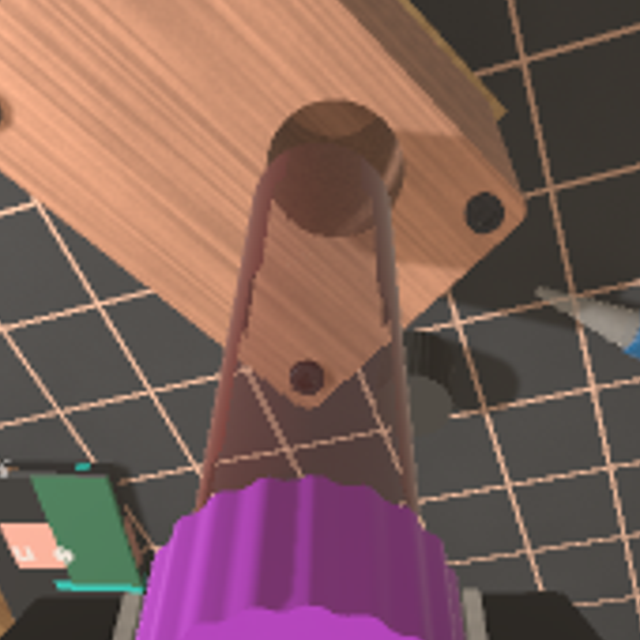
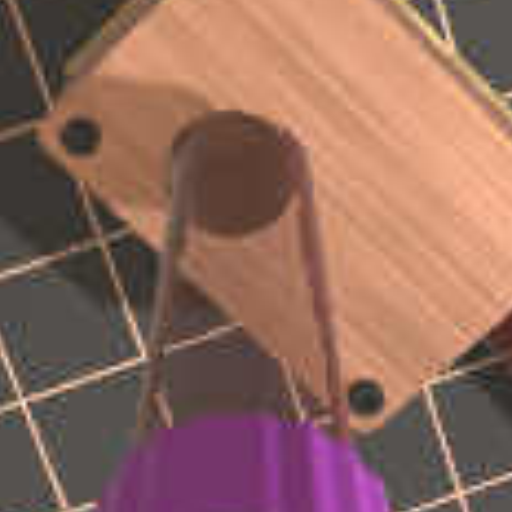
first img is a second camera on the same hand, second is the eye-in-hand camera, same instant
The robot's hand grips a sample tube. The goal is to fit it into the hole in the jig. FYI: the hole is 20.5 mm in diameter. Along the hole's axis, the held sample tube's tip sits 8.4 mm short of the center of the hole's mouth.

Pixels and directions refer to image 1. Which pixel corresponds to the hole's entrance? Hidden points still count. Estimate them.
(335, 171)

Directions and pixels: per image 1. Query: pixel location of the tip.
(321, 211)

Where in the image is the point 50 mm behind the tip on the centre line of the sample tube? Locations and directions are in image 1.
(314, 385)

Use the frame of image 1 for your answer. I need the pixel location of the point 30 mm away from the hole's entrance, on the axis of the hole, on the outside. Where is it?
(337, 261)

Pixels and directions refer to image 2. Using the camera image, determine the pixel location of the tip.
(242, 176)

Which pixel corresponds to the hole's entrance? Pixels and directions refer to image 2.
(229, 175)

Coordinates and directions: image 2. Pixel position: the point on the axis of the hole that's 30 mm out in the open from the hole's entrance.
(224, 247)

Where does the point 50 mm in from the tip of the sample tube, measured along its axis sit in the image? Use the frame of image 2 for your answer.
(242, 339)

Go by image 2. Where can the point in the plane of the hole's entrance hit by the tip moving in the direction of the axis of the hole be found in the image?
(243, 159)

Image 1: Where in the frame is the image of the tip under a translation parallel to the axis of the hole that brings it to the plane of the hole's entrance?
(321, 188)

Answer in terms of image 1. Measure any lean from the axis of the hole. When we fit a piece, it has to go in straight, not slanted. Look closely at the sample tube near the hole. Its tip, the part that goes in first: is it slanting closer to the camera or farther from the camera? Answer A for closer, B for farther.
B

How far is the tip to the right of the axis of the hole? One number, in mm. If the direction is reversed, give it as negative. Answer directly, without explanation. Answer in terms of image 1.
-2.1

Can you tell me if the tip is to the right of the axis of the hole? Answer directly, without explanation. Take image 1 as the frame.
No

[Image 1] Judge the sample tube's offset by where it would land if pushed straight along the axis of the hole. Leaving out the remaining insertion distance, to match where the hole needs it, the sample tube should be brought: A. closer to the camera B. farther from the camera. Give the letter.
A
